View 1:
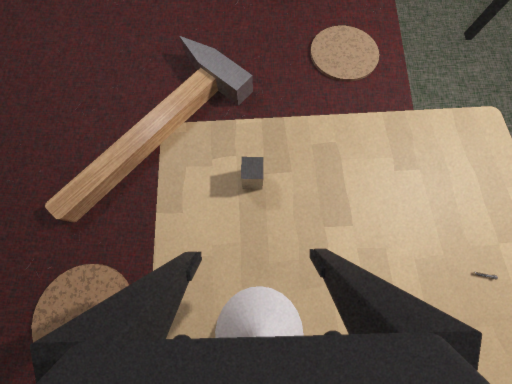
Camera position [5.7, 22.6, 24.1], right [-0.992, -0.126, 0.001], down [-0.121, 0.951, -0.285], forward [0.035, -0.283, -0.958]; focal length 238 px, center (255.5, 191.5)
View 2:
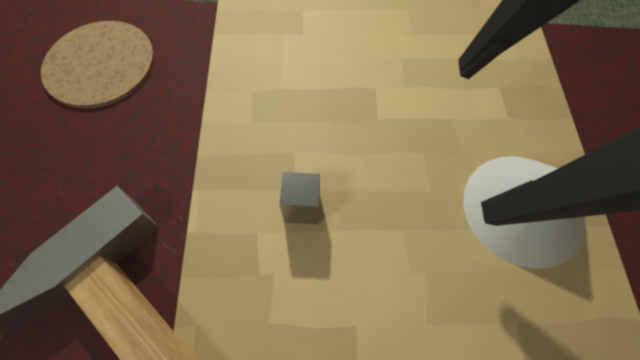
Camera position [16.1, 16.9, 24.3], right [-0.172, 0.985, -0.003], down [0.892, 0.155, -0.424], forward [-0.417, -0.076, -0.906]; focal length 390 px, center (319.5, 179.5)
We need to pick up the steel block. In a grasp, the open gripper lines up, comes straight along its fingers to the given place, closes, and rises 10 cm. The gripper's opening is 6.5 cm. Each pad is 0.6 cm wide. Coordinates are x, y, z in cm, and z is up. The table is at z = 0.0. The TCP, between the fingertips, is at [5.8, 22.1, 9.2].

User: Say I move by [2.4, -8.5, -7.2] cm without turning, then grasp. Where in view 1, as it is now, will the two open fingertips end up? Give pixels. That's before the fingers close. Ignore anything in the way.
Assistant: [209, 167] and [274, 166]

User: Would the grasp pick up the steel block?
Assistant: Yes

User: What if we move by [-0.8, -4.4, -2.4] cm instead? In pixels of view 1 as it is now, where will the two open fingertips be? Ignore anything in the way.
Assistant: [230, 198] and [316, 196]

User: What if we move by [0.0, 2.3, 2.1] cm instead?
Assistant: [183, 302] and [315, 299]
